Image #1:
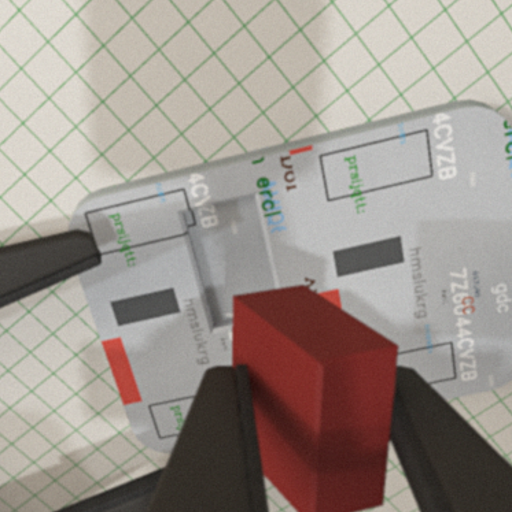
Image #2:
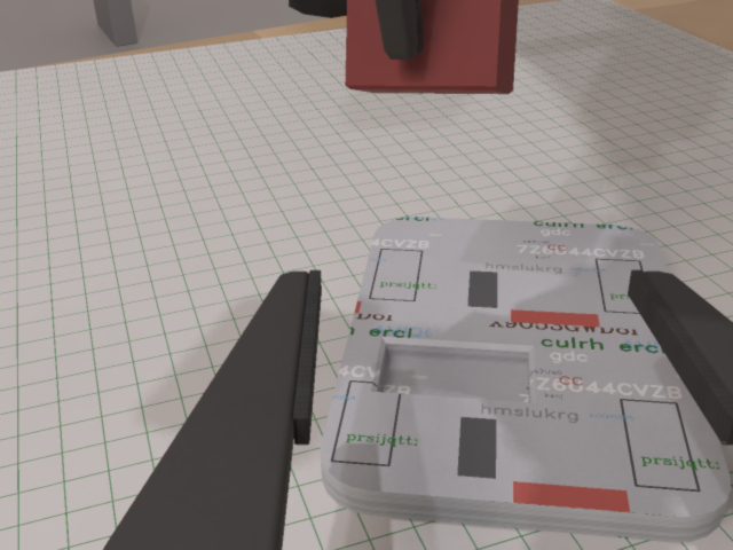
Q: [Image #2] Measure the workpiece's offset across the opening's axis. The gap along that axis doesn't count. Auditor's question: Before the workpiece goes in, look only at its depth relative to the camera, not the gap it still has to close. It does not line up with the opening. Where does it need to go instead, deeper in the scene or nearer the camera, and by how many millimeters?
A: Nearer the camera, 5.1 mm

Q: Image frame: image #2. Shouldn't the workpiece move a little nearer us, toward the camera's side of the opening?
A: Yes

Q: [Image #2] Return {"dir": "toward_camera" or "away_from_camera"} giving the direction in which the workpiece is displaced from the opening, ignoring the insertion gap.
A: {"dir": "away_from_camera"}

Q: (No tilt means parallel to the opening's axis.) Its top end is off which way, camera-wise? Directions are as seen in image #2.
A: Away from the camera.

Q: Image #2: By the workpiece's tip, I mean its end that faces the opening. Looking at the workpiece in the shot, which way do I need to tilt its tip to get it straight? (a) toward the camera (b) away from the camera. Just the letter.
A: b

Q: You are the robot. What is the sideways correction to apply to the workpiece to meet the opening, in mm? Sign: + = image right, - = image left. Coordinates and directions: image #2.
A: +6.1 mm

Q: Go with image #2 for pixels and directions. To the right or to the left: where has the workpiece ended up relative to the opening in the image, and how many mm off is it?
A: To the left, 6.1 mm
